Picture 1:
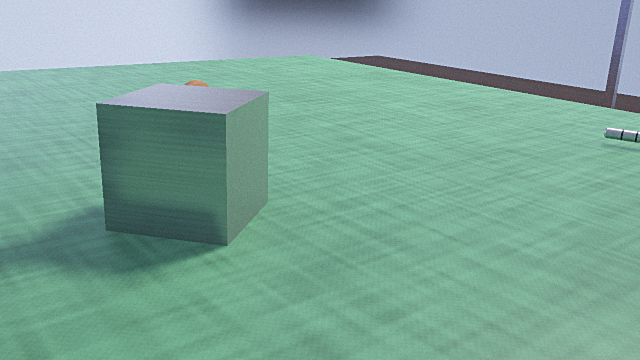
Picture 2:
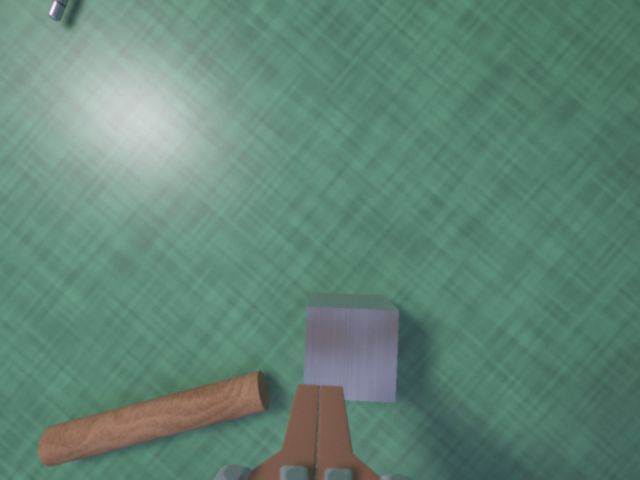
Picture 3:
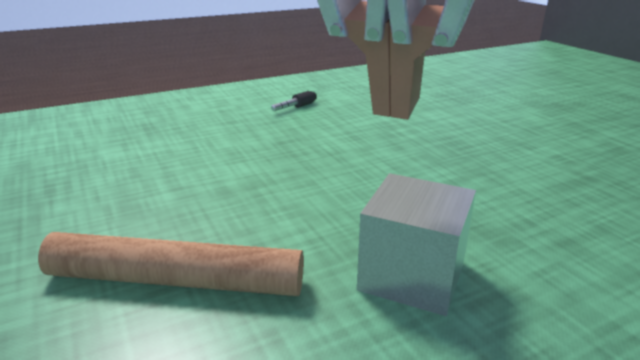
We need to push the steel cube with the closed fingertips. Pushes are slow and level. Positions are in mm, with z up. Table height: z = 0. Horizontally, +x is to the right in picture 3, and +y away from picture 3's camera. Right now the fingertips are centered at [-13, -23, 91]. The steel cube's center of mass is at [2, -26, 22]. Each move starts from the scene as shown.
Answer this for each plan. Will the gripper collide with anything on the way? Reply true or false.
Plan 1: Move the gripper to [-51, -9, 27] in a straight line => false
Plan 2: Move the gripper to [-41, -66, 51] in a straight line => false
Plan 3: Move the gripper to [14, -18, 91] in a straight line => false
